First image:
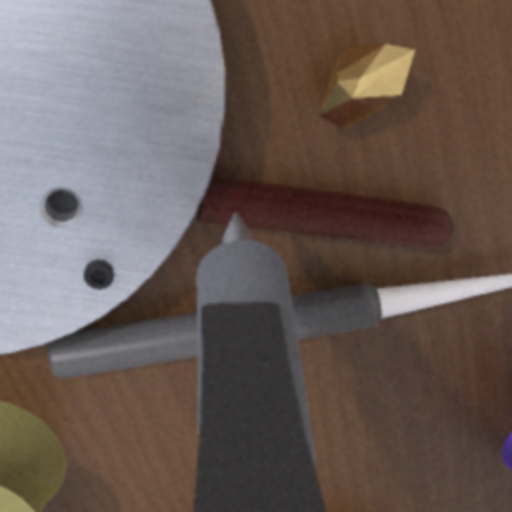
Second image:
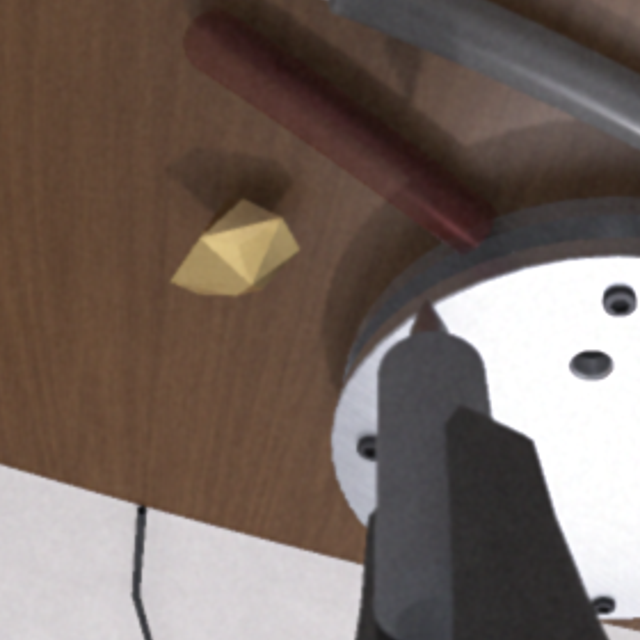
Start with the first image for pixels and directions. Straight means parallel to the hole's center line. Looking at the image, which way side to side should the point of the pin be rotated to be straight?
Left

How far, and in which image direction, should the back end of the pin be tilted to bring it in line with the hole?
2° to the right

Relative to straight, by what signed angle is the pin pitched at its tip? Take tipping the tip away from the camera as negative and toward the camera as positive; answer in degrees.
+11°

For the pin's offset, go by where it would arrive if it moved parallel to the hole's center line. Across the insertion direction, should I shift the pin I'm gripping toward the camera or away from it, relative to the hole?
I should shift it away from the camera.

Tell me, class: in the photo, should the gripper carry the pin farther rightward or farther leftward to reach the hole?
It should carry it farther leftward.
